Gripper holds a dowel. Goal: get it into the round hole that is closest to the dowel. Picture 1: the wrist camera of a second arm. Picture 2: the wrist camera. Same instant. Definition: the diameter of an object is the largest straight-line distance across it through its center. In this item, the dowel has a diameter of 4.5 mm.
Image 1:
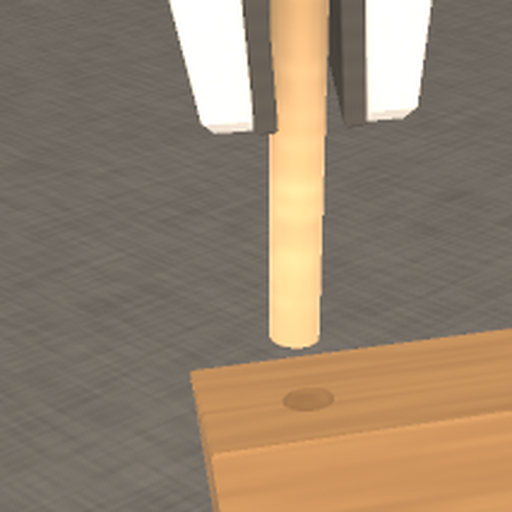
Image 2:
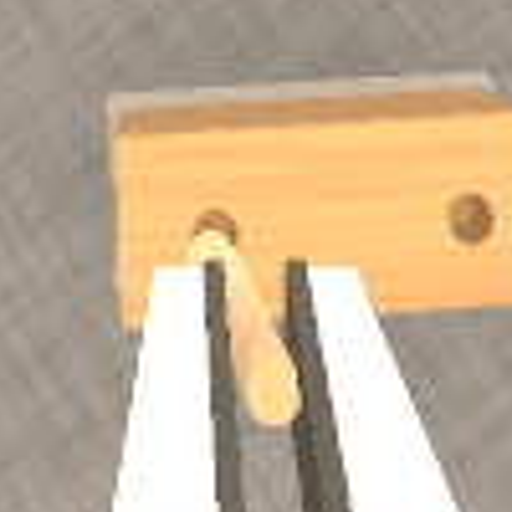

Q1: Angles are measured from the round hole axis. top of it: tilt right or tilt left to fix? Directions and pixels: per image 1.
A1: left

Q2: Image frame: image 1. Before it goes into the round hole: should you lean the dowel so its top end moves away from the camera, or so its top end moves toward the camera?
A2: away

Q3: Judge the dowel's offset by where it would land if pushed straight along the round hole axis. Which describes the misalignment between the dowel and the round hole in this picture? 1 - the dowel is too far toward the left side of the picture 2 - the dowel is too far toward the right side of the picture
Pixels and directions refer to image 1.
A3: 1
